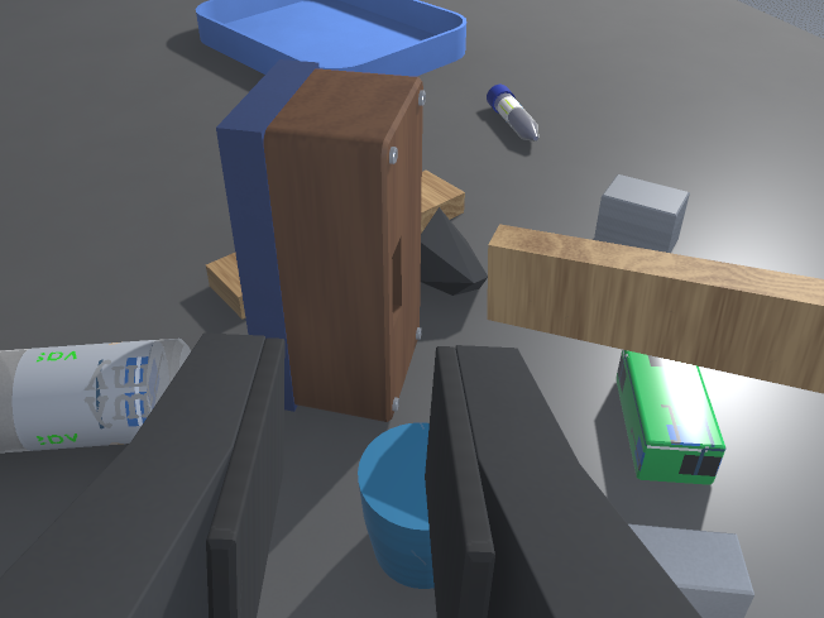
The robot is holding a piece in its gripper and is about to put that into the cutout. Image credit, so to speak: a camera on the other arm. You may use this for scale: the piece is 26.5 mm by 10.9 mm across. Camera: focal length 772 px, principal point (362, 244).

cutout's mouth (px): (397, 282)
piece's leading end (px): (493, 272)
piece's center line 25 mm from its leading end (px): (581, 289)
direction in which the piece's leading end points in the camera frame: [-0.91, -0.18, 0.38]
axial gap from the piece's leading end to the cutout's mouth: 27.6 mm
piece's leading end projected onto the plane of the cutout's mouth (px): (399, 259)
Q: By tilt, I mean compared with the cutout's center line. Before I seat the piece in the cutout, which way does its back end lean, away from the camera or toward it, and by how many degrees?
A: Toward the camera, by 9 degrees.
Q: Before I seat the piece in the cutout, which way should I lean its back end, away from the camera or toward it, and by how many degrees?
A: Away from the camera, by 9 degrees.
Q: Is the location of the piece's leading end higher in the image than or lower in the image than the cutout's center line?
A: higher
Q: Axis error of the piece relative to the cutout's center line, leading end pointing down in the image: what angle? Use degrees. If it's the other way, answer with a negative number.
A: -3
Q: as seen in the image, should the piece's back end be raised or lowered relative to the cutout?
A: it should be raised.
